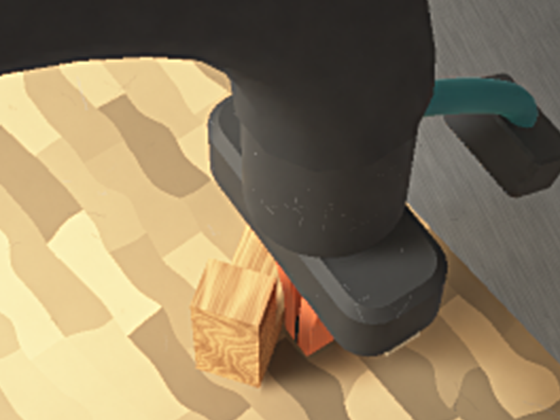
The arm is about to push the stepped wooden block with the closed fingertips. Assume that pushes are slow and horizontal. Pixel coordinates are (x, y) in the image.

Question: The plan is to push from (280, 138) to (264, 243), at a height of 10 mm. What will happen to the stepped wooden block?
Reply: It slides along with almost no turn.
